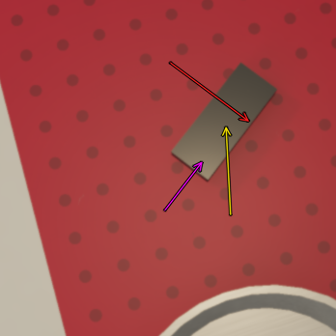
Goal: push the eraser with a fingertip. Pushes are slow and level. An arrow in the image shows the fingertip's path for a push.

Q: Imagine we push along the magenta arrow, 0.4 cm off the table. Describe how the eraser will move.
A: It slides along with almost no turn.
